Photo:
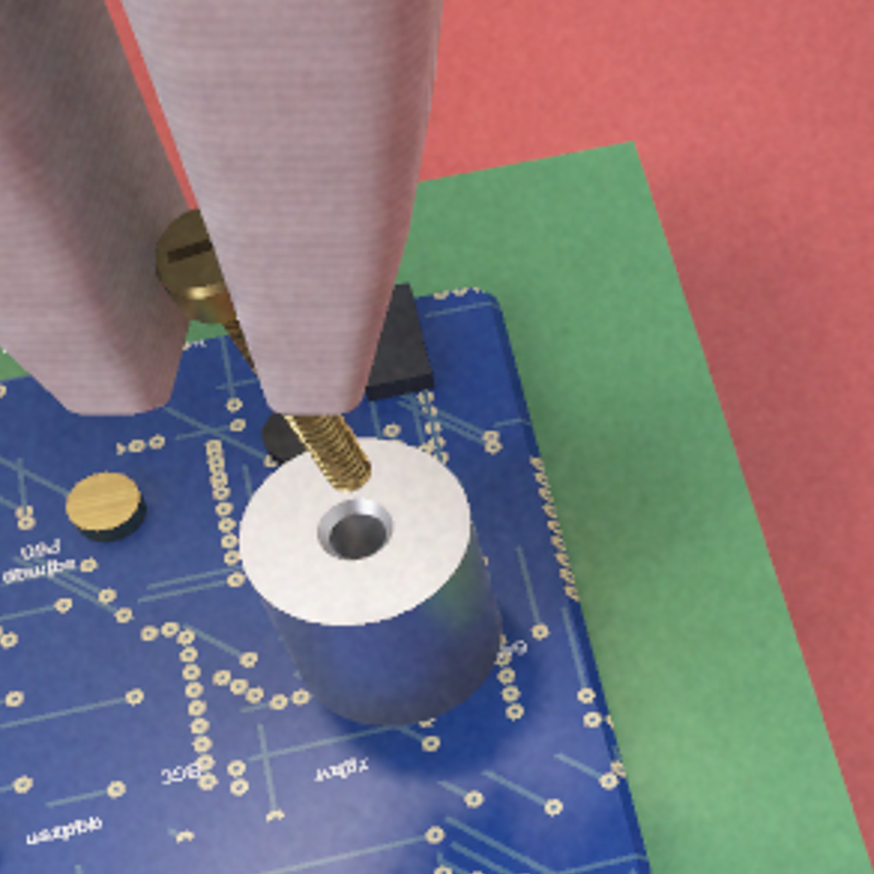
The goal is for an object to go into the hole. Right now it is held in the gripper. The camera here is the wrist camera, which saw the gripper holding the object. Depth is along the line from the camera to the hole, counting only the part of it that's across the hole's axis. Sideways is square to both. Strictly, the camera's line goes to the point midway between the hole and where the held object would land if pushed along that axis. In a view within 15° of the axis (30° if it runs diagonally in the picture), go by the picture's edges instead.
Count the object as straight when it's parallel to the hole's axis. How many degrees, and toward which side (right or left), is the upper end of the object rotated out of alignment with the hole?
9° to the left
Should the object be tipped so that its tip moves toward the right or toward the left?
Its tip should move toward the left.
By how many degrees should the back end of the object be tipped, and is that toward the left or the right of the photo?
9°, toward the right.
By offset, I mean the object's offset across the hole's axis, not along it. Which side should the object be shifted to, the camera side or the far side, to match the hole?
The far side, 5 mm.
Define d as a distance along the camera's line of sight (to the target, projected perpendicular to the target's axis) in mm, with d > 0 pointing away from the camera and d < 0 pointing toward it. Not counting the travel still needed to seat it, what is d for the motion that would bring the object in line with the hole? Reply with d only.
5
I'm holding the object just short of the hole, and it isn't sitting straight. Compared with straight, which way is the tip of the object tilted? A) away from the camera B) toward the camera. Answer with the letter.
A
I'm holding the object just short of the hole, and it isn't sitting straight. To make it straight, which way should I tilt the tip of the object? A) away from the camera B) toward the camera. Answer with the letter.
B
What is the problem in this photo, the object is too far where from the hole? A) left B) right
B
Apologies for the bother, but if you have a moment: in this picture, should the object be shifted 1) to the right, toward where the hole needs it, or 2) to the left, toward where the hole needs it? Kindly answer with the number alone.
2
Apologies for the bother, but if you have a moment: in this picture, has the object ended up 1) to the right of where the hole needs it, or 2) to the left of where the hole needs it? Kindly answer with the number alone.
1
